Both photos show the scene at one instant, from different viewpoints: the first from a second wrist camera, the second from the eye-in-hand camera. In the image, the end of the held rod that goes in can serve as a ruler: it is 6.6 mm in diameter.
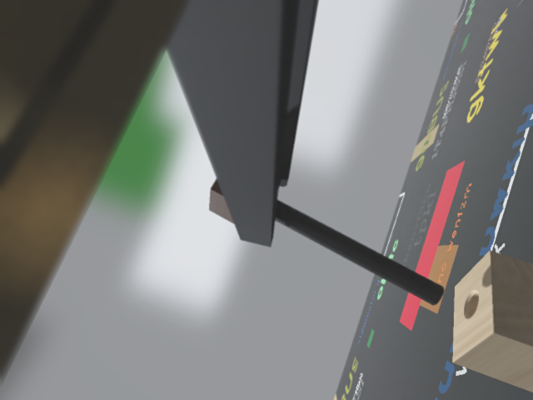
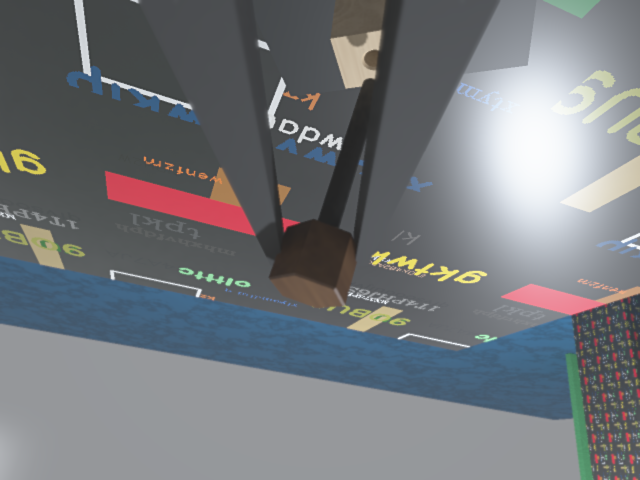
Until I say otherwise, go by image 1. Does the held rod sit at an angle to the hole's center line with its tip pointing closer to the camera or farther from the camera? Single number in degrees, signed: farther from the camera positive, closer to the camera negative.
-3

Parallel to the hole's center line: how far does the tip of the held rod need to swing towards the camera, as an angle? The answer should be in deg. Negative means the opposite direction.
-3

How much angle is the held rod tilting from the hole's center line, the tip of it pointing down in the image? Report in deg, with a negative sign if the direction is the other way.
9

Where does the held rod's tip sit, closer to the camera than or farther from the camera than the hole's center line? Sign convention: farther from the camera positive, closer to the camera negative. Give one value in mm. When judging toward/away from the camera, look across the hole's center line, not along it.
2.9

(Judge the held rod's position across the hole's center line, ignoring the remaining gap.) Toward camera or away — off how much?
2.9 mm away from the camera.

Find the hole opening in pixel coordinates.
(471, 304)

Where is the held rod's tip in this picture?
(439, 296)

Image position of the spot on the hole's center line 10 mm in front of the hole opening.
(437, 292)

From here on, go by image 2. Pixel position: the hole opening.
(374, 60)

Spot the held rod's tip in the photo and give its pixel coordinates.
(372, 84)

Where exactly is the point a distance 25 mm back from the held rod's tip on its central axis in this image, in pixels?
(354, 142)

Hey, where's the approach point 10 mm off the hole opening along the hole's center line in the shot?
(373, 82)

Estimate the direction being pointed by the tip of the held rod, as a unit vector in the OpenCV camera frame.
[0.27, -0.86, 0.43]

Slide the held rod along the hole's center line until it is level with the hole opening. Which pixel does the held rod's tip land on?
(373, 67)

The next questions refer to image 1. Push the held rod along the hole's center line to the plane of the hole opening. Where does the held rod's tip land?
(466, 306)
